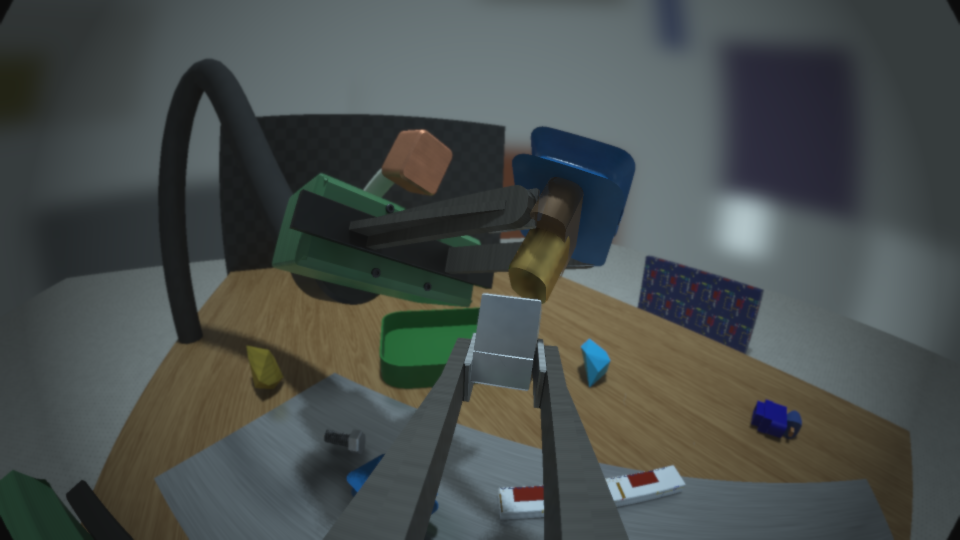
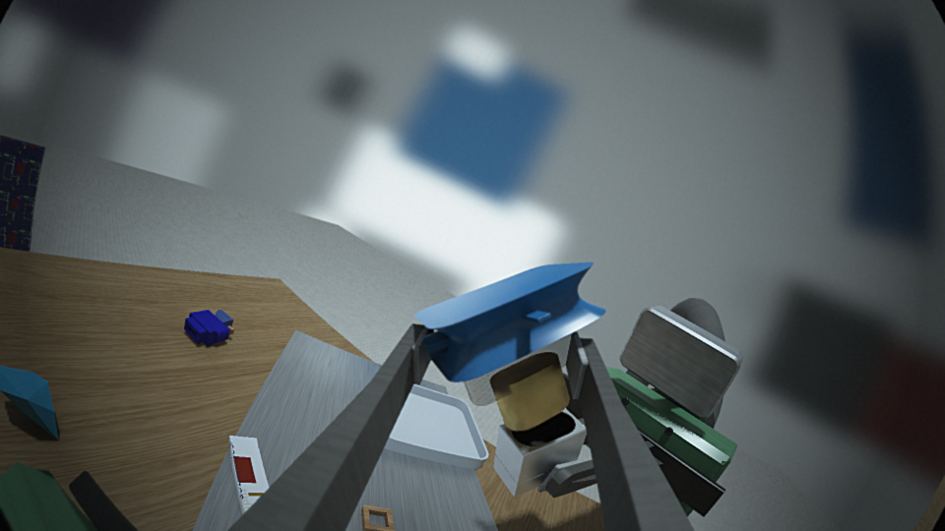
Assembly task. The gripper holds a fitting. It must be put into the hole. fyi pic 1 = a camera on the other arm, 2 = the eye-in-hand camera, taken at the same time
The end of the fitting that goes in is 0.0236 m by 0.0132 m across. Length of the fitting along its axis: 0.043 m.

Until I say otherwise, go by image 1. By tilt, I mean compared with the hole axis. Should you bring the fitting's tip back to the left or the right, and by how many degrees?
The right, 20°
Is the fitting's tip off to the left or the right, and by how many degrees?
The left, 20°
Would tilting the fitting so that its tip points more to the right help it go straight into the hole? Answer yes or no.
yes
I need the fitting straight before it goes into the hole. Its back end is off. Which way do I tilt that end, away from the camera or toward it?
Toward the camera.
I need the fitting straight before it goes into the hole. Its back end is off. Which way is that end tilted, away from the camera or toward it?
Away from the camera.
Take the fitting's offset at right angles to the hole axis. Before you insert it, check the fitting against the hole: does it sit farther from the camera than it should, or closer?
Farther
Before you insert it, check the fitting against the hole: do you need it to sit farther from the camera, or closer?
Closer
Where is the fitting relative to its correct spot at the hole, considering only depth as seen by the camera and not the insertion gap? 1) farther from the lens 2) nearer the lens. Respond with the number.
1
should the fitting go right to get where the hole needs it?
no
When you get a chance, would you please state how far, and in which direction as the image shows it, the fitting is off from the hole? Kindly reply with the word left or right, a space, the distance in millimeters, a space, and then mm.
right 3.0 mm
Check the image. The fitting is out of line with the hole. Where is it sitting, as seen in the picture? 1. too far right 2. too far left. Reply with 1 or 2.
1
